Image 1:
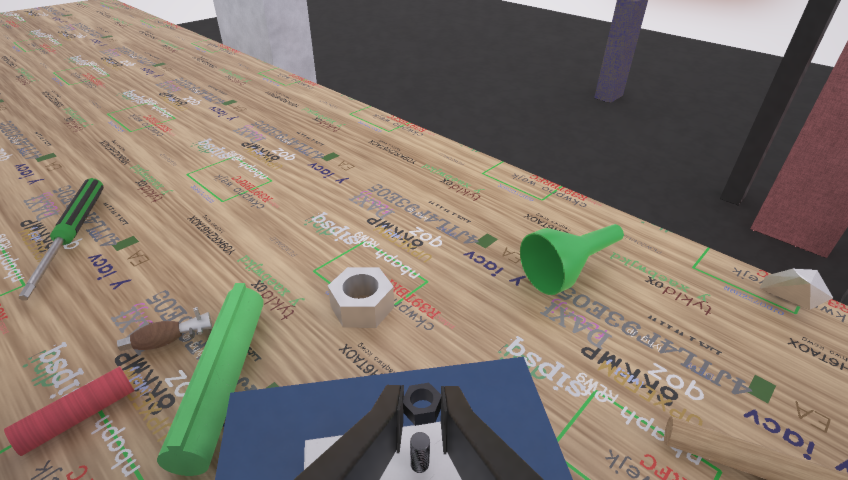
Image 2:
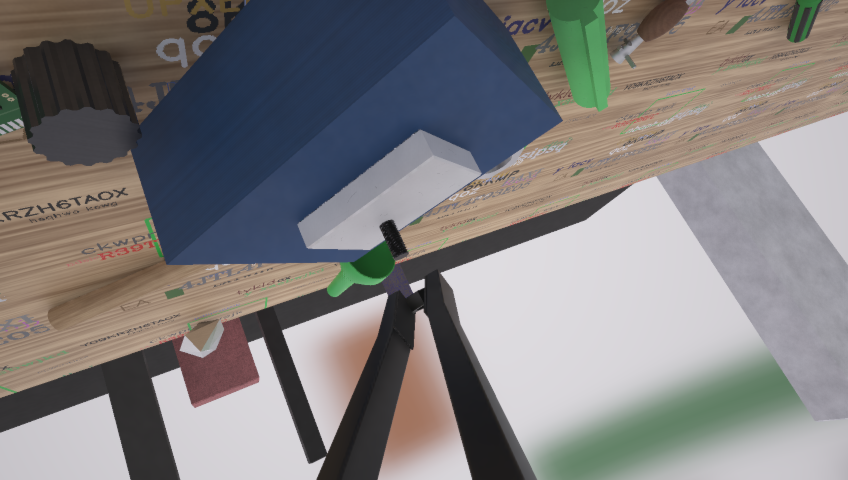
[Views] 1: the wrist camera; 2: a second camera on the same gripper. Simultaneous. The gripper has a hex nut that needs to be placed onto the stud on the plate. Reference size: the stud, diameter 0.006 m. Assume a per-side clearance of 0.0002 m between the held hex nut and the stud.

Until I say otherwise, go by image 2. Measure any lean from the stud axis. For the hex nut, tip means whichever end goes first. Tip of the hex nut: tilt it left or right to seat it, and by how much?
Right by 3.8°
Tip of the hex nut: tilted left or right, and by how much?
Left by 3.8°
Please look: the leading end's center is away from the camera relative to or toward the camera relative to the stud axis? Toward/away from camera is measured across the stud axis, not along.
Away
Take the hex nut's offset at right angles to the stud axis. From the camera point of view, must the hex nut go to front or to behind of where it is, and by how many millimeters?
To front, 1.3 mm
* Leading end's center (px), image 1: [422, 409]
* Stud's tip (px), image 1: [420, 440]
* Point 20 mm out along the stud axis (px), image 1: [420, 400]
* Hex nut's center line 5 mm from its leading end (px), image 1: [421, 398]
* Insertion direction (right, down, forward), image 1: [-0.01, 0.79, 0.61]
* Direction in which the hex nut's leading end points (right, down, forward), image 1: [0.04, 0.82, 0.57]
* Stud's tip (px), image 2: [401, 256]
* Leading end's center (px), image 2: [417, 292]
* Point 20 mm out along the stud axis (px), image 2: [425, 308]
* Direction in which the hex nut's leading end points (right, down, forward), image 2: [-0.48, -0.85, 0.24]
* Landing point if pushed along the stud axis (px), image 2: [401, 257]
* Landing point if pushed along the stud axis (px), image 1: [422, 436]
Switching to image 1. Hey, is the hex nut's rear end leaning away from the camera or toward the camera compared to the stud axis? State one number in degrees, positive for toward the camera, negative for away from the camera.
-2.7
